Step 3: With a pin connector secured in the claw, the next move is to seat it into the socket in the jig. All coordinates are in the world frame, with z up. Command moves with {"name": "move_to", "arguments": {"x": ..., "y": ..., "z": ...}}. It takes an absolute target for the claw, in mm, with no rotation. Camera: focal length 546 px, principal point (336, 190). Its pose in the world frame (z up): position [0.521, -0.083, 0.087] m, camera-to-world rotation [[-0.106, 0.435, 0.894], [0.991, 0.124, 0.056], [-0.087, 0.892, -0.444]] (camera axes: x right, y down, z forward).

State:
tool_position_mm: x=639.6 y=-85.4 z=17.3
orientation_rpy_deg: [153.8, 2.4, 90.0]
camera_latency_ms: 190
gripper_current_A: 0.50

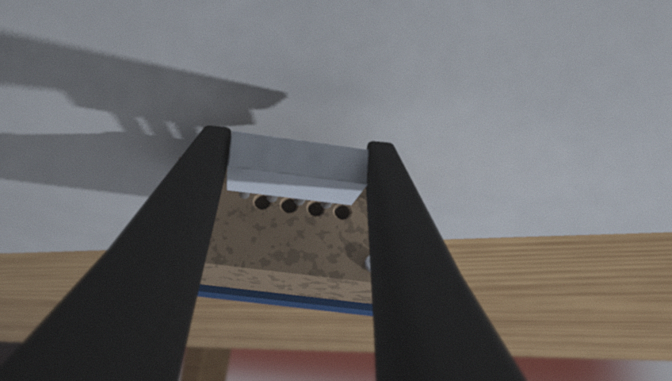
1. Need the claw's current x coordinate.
639.6 mm
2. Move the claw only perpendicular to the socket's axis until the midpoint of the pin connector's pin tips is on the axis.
{"name": "move_to", "arguments": {"x": 639.6, "y": -80.2, "z": 17.7}}
